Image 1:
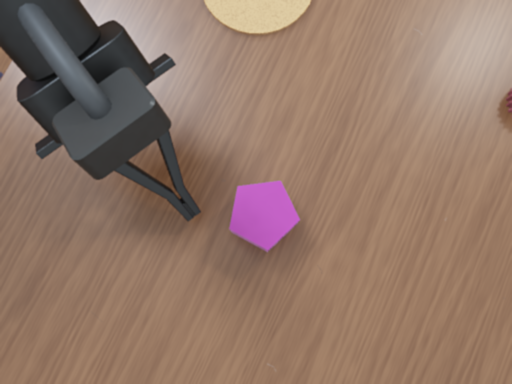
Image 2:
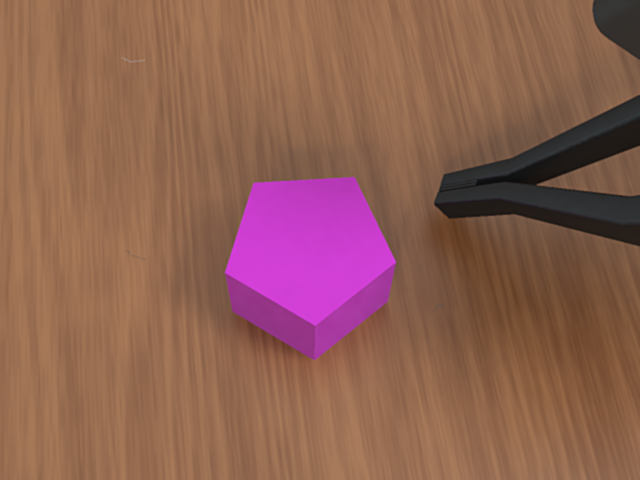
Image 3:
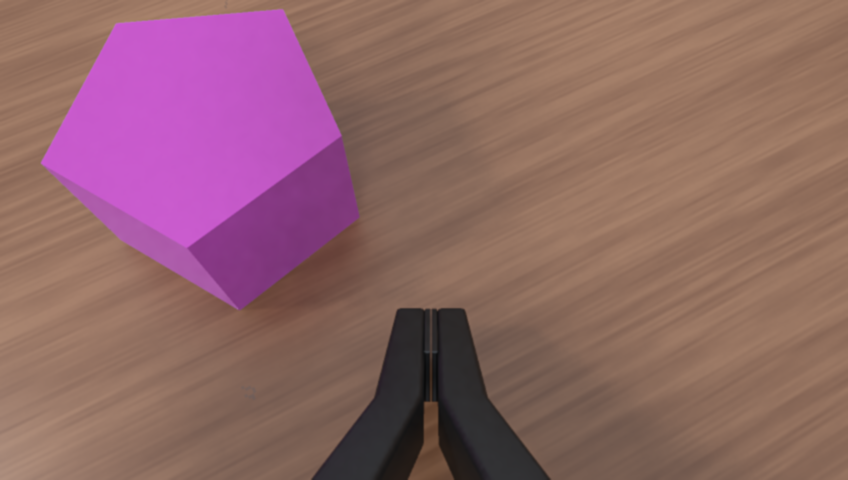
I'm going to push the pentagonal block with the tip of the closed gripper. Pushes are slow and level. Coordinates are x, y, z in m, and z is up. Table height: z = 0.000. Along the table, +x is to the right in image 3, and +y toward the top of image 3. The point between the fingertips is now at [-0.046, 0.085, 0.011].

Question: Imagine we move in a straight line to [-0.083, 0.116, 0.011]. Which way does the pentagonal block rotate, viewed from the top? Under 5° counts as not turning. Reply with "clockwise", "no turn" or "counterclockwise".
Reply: no turn
